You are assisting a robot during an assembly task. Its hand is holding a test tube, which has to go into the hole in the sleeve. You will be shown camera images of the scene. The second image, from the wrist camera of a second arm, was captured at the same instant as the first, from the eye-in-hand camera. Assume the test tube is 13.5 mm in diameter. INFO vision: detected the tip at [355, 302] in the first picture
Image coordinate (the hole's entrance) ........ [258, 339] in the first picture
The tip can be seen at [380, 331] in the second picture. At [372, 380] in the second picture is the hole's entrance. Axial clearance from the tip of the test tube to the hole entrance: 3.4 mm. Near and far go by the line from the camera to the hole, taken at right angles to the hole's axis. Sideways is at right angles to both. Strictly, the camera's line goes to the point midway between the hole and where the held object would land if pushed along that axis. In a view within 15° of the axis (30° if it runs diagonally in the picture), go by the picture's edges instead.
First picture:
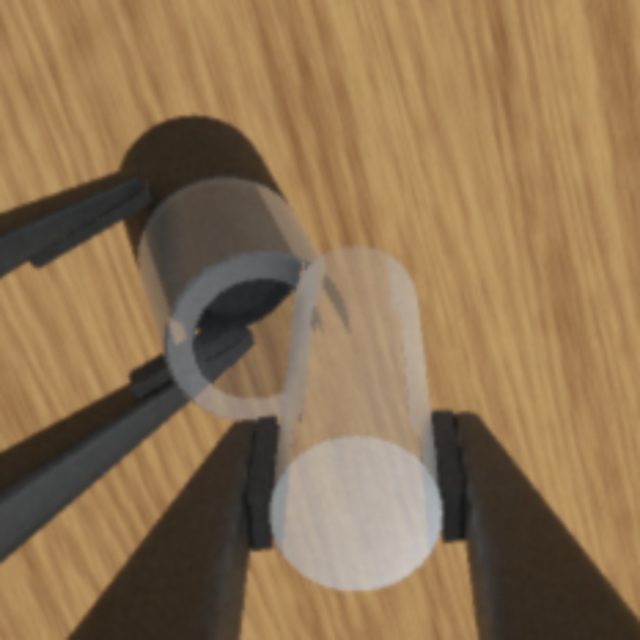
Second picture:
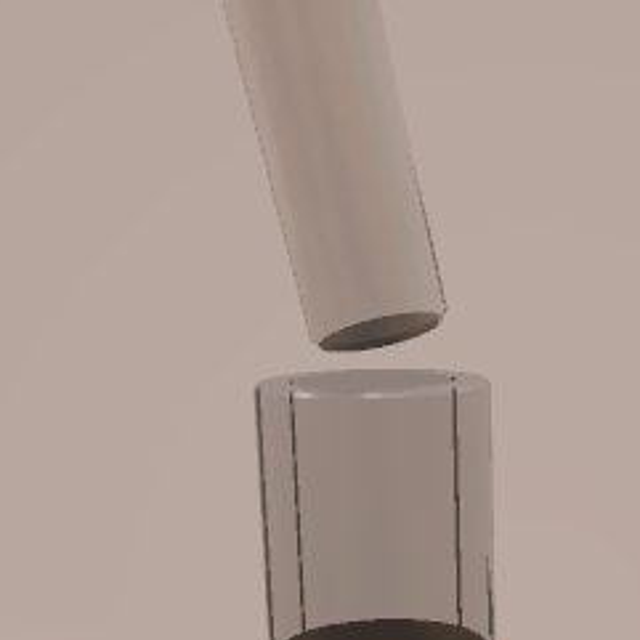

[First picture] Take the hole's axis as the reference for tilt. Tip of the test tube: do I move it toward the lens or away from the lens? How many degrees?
Toward the lens, 10°
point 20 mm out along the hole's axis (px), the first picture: [295, 422]
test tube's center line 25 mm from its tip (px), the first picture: [356, 386]
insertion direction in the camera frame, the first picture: [-0.30, -0.43, 0.85]
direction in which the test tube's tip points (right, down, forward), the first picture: [-0.07, -0.36, 0.93]
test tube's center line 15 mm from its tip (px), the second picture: [342, 172]
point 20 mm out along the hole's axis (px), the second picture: [363, 143]
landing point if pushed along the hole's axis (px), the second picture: [382, 367]
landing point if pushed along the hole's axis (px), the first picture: [348, 290]
